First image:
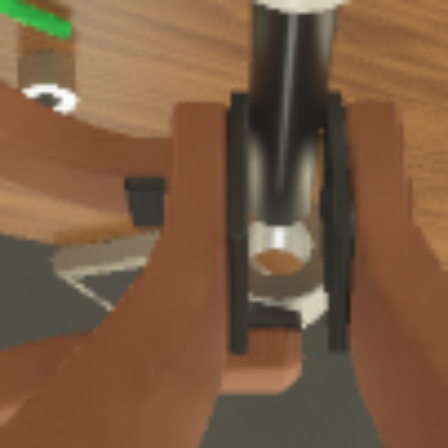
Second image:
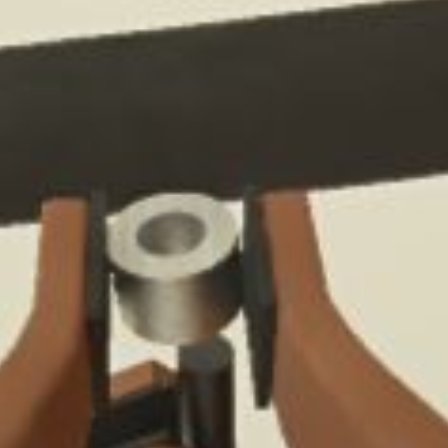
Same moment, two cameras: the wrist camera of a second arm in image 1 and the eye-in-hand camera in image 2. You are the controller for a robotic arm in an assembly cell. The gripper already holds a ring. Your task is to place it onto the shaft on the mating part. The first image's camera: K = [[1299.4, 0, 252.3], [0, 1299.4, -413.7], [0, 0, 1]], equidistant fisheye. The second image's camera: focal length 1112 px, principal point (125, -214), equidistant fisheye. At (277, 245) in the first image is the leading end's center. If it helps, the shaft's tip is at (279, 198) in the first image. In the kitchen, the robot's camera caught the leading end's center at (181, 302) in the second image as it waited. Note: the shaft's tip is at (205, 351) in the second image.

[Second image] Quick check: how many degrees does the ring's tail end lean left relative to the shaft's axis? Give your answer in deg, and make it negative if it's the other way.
3.4

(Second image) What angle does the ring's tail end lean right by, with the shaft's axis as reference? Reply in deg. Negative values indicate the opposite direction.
-3.4

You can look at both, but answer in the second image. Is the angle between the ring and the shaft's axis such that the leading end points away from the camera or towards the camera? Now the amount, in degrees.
0.1 degrees towards

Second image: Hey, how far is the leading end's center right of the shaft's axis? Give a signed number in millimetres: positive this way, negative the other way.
-2.5

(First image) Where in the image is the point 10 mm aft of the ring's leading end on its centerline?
(275, 275)

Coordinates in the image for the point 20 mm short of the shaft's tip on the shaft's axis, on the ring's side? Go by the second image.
(199, 229)

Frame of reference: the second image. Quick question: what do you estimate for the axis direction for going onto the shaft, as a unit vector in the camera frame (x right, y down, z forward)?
[0.07, 0.95, 0.30]

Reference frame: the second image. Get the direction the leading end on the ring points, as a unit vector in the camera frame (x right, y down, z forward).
[0.13, 0.94, 0.30]

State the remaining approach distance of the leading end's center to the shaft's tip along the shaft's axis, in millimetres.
9.0 mm

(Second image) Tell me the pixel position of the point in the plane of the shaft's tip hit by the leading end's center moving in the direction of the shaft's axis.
(184, 353)

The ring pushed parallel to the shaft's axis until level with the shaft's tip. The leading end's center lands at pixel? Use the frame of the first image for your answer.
(279, 218)
